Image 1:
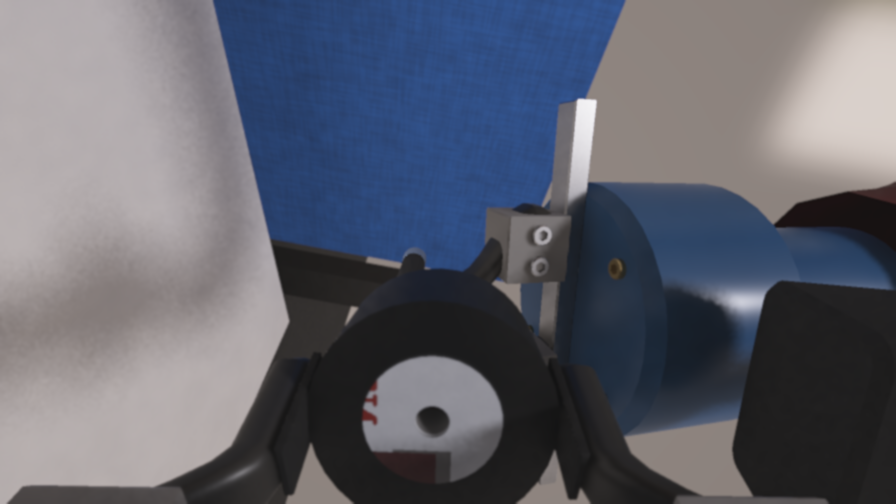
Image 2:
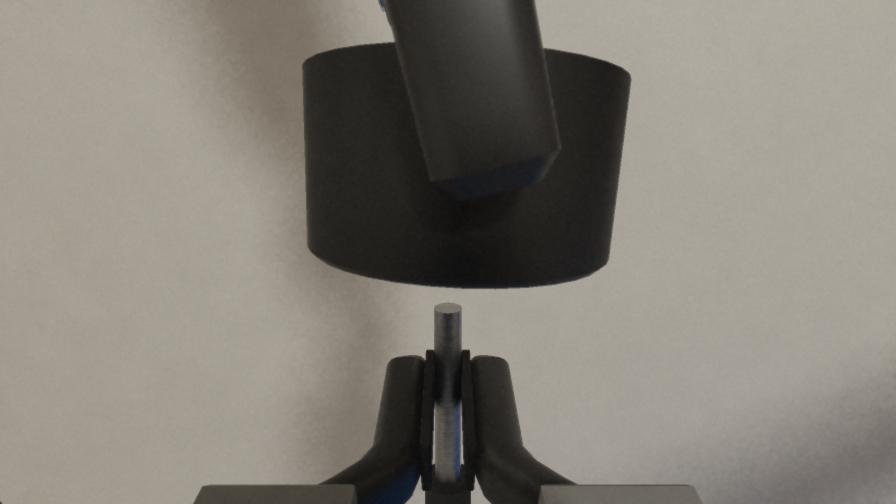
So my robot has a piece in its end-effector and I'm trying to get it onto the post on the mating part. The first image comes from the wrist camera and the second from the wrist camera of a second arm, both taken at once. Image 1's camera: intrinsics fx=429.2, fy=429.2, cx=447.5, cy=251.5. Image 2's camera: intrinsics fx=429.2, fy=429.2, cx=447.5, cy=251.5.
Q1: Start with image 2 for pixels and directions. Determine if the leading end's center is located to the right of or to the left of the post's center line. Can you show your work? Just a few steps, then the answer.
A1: Leading end at [457, 248], post at [448, 307]
Gap along the axis ≈ 12.6 mm
Pushed straight on, it lands at [456, 333]
Its miss has a component of 8.7 px right
Scale that way ≈ 6.49 px/mm
Offset = 8.7 / 6.49 = 1.3 mm
Answer: Right

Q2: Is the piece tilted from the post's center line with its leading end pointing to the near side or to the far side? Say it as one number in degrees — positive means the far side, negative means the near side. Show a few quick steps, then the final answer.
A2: Leading end at [457, 248]
10 mm back along its center line: [460, 173]
If it were straight, that would be at [457, 173]
The difference has a component of 0.2 px to the far side
At about 0.57 px/mm, that's 0.2 / 0.57 = 0.4 mm
Its rear end leans asin(0.4 / 10) = 2° that way, so its leading end points to the near side
Answer: -2

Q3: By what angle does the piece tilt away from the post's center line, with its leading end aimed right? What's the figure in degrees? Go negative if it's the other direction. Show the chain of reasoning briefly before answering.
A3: Leading end at [457, 248]
10 mm back along its center line: [460, 173]
If it were straight, that would be at [457, 173]
The difference has a component of 3.2 px right
At about 7.69 px/mm, that's 3.2 / 7.69 = 0.4 mm
Its rear end leans asin(0.4 / 10) = 2° that way, so its leading end points left
Answer: -2

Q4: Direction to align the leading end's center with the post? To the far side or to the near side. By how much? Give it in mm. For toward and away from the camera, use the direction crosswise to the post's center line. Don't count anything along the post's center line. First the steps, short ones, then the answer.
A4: Image 2: leading end at [457, 248], post at [448, 307]
Image 1: leading end at [438, 360], post at [395, 338]
Let g be the gap along the axis, d the offset away from image 2's camera, and s the offset to the right in image 2
s ≈ 1.3 mm
In image 2 it looks 8.0 mm out along the axis: 0.93 g + 0.37 d = 8.0
In image 1 it looks 9.5 mm across the axis (right is positive): -0.98 d - 0.21 s = 9.5
Solving: g = 12.6 mm, d = -10.0 mm
Answer: Far side, 10.0 mm
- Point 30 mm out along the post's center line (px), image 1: [375, 418]
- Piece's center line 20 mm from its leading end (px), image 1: [432, 417]
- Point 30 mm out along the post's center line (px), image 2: [448, 117]
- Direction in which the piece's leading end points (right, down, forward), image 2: [-0.04, 0.98, 0.21]
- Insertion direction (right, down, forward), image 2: [0.00, 0.97, 0.25]
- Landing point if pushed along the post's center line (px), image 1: [438, 334]

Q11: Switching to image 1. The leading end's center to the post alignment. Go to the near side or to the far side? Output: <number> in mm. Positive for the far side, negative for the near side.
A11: 2.3

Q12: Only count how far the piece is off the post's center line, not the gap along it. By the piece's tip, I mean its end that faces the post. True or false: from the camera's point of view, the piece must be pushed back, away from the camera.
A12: True

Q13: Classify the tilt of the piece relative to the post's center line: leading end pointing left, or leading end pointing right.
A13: Right

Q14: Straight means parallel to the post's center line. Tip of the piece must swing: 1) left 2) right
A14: 1
